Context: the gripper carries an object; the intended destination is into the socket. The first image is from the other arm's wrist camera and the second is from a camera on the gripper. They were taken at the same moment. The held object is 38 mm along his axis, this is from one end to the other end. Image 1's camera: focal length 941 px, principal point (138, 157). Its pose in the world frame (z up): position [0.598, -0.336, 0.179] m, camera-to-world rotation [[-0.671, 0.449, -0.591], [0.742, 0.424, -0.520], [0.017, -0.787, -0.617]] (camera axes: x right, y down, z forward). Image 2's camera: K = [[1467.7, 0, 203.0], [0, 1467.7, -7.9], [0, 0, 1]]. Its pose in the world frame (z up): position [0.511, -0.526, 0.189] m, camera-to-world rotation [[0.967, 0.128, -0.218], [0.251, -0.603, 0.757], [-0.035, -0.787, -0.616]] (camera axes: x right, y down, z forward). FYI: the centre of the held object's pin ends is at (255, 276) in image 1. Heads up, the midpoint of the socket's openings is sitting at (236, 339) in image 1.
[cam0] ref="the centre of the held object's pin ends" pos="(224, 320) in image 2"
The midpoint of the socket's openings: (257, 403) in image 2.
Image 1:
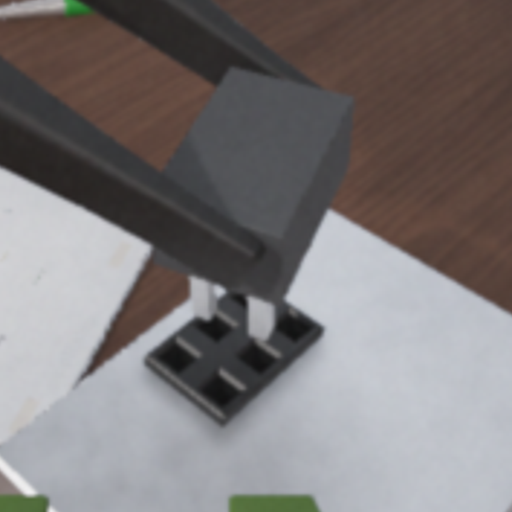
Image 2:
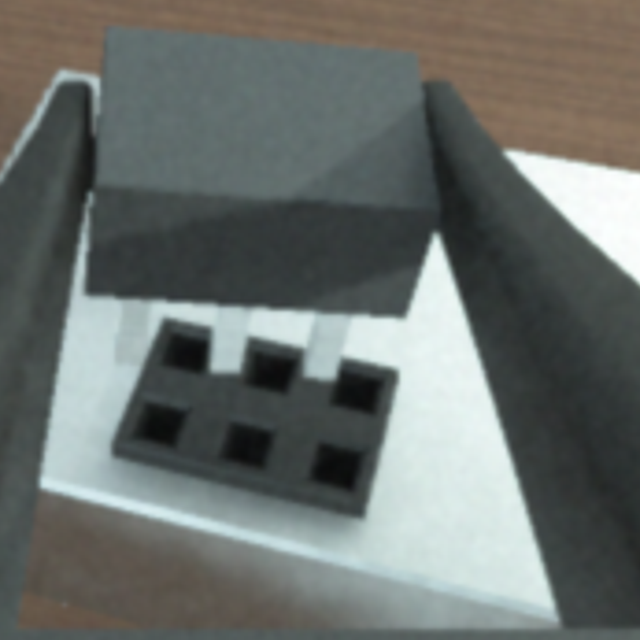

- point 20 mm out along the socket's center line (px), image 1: (244, 273)
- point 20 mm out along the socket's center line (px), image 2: (256, 306)
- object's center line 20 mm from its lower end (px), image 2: (244, 218)
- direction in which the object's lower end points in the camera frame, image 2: [-0.11, 0.75, 0.65]
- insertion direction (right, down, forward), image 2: [0.03, 0.79, 0.62]
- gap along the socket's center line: 16.0 mm
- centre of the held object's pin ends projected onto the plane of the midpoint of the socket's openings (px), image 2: (227, 397)
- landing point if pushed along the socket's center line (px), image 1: (248, 329)

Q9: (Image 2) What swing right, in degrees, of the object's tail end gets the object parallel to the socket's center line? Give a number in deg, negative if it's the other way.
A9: -8.5

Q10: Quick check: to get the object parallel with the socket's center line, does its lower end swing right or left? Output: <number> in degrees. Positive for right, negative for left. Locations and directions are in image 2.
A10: 8.5

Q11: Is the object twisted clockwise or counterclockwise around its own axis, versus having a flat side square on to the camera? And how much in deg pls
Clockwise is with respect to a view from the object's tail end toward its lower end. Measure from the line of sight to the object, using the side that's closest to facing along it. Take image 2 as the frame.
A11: 9.9 degrees counterclockwise

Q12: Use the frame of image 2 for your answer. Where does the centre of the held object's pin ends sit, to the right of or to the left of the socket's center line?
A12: left

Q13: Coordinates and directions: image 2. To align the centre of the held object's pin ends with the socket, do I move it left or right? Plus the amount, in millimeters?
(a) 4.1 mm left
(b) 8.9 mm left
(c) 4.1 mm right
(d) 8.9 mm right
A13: c

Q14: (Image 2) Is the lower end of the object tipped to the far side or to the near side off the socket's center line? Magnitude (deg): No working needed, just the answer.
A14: 2.8 degrees to the far side

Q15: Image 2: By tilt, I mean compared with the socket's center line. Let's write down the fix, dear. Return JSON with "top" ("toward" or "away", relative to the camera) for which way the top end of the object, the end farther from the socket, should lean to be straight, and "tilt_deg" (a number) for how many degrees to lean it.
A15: {"top": "away", "tilt_deg": 2.8}

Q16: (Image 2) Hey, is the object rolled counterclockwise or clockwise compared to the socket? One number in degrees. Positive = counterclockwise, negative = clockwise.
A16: 17.1

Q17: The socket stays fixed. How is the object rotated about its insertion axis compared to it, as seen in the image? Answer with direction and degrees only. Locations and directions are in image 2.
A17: counterclockwise 17.1 degrees

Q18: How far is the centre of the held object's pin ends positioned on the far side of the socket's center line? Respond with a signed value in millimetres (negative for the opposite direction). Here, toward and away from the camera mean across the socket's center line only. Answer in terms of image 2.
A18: 1.2
